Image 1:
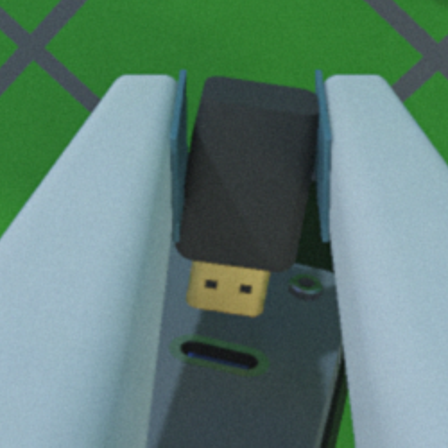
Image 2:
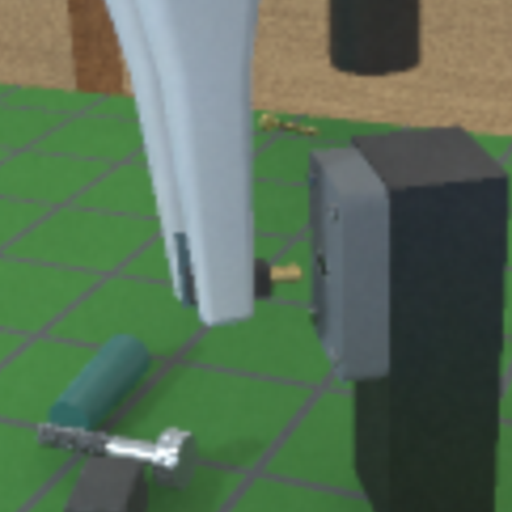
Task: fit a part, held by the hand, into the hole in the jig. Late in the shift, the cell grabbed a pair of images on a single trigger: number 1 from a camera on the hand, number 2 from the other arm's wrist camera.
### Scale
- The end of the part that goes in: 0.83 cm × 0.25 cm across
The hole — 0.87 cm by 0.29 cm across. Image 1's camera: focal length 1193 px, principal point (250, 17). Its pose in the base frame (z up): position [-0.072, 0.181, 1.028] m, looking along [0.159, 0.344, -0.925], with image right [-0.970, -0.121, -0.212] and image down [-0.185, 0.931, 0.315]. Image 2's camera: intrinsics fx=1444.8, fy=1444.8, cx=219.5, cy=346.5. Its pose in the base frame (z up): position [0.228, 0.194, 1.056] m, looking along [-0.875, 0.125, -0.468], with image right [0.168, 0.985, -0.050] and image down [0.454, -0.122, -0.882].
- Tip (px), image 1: (223, 306)
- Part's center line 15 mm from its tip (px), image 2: (232, 280)
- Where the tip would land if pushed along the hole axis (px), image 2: (323, 270)

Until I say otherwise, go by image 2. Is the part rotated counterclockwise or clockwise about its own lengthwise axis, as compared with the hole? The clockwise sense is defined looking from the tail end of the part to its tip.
Counterclockwise

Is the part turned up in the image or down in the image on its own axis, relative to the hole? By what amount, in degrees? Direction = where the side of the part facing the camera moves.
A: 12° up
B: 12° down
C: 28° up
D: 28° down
A
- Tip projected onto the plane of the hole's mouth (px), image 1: (218, 348)
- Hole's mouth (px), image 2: (322, 265)
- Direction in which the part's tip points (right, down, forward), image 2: [0.99, -0.12, 0.08]

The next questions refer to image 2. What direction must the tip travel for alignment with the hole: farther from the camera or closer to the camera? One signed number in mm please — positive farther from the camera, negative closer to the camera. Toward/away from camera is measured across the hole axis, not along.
-0.2

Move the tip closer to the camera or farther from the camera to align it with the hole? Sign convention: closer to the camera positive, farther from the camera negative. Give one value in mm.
+0.2
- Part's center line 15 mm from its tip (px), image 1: (246, 182)
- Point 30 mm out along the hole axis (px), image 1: (253, 101)
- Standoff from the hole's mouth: 5.3 mm
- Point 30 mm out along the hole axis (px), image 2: (188, 280)

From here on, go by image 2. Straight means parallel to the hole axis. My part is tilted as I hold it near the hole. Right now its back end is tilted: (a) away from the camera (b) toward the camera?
a

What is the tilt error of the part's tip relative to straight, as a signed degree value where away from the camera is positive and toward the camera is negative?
-2°
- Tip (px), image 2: (299, 273)

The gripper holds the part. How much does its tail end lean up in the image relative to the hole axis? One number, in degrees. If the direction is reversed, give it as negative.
0
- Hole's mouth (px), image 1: (219, 355)
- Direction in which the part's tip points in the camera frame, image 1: [-0.16, 0.93, 0.33]

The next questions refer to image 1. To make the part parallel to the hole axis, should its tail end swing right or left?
Left

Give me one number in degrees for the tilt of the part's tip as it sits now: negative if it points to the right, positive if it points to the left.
+2°
